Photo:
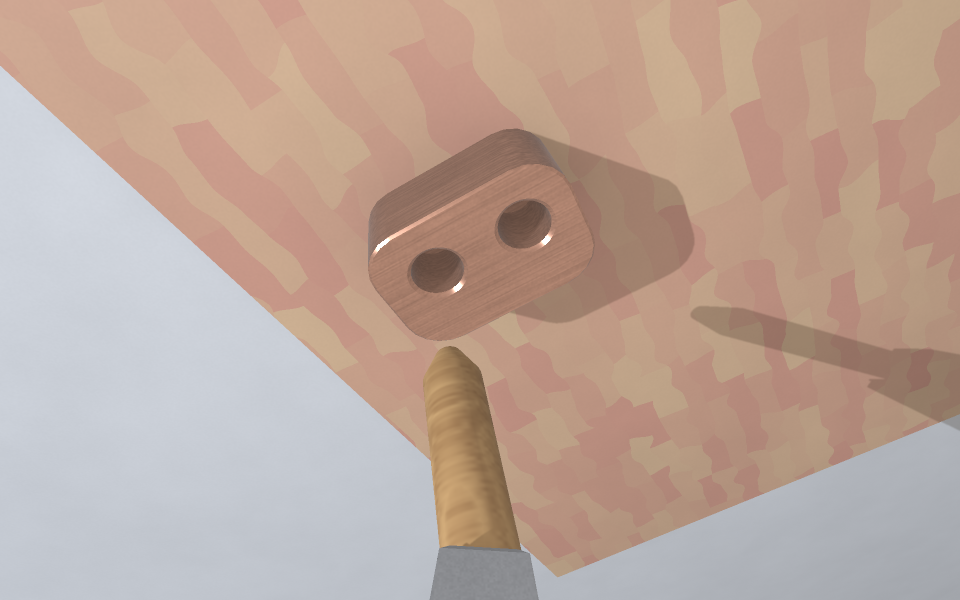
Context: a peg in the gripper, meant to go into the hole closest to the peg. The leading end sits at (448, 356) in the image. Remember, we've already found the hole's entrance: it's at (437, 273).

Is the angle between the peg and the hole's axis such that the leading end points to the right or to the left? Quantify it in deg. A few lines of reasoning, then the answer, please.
Leading end at (448, 356)
30 mm back along its center line: (467, 470)
If it were straight, that would be at (467, 470)
The difference has a component of 0.0 px to the left
At about 5.56 px/mm, that's 0.0 / 5.56 = 0.0 mm
Its back end leans asin(0.0 / 30) = 0° that way
Final answer: 0°

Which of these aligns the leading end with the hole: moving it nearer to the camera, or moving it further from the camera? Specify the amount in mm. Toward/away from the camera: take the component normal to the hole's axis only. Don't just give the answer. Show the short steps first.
Leading end at (448, 356), hole at (437, 273)
Gap along the axis ≈ 27.2 mm
Pushed straight in, it lands at (437, 285)
Its miss has a component of 11.6 px further from the camera
Scale that way ≈ 3.11 px/mm
Offset = 11.6 / 3.11 = 3.7 mm
Final answer: nearer, 3.7 mm

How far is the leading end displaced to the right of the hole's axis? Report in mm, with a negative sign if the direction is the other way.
-0.7

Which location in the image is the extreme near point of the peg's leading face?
(447, 346)

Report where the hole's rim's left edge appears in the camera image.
(411, 277)

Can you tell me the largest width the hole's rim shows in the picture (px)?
54 px

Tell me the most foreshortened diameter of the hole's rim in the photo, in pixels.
44 px

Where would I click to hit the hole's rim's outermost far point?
(441, 294)

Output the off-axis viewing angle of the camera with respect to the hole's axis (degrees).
35°

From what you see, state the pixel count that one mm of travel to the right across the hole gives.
3.9

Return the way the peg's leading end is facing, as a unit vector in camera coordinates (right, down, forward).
[-0.15, -0.59, 0.79]
